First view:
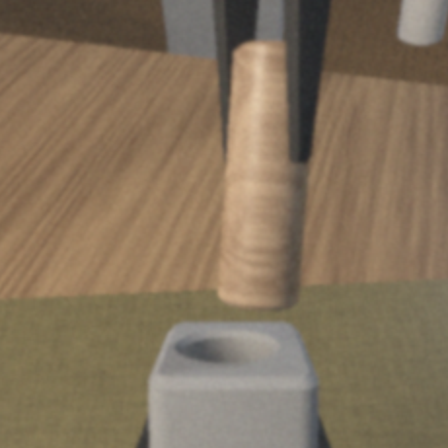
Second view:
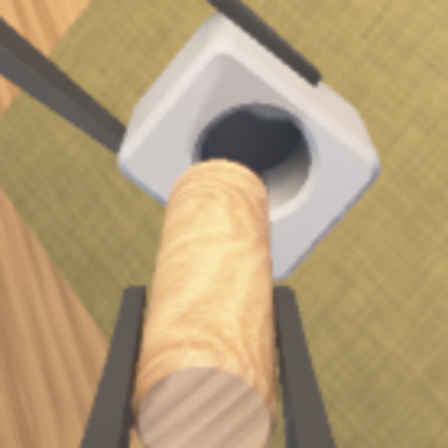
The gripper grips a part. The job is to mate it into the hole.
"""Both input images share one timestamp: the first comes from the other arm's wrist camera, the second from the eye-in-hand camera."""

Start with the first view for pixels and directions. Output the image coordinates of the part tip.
[258, 302]
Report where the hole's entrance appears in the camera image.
[227, 344]
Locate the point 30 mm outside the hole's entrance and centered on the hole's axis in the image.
[227, 225]
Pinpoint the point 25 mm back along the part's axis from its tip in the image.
[265, 198]
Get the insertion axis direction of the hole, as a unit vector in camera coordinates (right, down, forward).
[0.00, 0.99, 0.11]
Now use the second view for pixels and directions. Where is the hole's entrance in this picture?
[255, 163]
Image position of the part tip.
[218, 204]
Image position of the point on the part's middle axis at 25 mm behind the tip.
[213, 276]
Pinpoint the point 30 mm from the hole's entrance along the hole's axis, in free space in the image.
[260, 229]
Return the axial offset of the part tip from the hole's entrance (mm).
11.7
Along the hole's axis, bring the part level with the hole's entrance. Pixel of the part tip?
[219, 180]
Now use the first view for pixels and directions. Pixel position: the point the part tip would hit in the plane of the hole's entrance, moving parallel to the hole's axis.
[257, 349]
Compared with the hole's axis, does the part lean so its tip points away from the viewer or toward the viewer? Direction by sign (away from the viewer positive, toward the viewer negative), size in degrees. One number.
-1
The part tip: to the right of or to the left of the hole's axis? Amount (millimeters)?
7.5 mm right
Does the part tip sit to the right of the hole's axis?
Yes
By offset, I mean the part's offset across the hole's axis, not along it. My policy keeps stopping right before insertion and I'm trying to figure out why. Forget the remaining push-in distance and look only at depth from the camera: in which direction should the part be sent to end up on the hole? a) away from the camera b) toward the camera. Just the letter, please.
a
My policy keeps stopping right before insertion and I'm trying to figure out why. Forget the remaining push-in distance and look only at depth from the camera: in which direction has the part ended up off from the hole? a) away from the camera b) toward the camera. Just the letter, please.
b
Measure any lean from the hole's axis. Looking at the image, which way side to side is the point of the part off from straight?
Left
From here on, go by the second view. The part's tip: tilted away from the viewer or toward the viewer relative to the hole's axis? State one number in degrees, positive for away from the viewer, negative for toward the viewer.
-4
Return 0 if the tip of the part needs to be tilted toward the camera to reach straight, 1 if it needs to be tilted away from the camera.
1
